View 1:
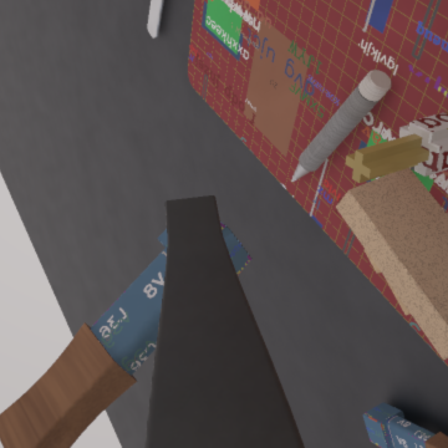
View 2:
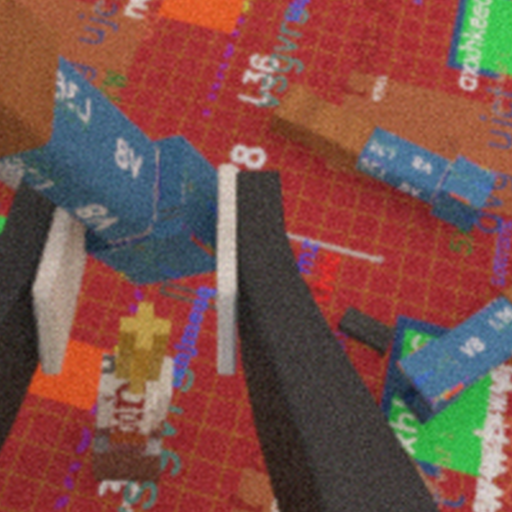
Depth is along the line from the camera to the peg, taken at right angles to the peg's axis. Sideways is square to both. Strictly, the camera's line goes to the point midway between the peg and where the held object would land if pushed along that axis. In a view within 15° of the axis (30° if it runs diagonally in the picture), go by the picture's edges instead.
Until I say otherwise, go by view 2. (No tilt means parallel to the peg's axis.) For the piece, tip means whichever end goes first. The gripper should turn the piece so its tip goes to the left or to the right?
So the tip goes to the left.

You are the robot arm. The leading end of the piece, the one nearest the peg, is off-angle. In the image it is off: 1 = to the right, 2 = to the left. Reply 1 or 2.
1

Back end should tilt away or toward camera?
away

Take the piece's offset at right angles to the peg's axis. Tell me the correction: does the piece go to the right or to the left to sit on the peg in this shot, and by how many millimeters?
To the left, 3.2 millimeters

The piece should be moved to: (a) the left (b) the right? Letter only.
a

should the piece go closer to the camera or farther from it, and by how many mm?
farther from the camera, 11.9 mm

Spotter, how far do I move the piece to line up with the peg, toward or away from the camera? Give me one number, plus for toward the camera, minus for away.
-11.9 mm
